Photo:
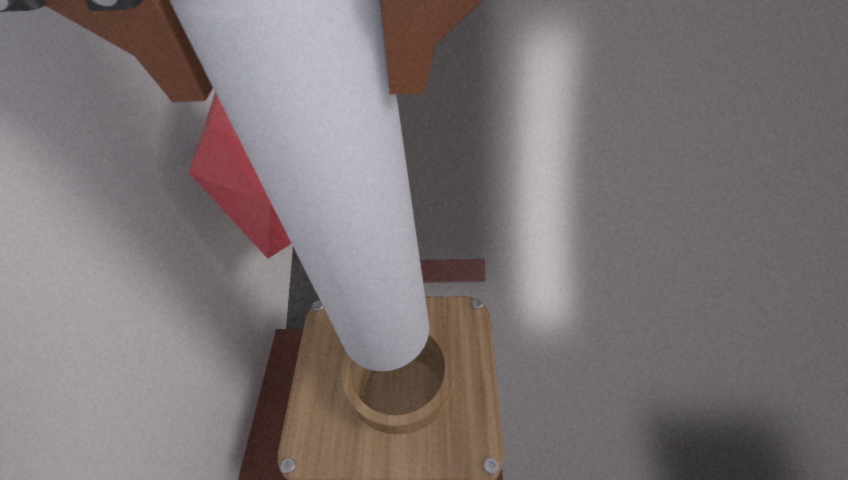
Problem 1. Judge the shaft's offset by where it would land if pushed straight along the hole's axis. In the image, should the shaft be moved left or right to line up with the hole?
Right

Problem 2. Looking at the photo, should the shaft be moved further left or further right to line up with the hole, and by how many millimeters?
Further right, 1.3 mm

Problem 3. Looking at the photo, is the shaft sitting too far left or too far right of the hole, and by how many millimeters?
Too far left, 1.3 mm

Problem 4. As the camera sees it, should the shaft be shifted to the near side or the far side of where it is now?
the near side

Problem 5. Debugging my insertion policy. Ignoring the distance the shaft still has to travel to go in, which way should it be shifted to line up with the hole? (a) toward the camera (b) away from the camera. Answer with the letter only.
a

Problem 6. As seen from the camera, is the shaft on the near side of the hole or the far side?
far

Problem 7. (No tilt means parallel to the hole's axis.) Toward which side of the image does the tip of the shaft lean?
Right
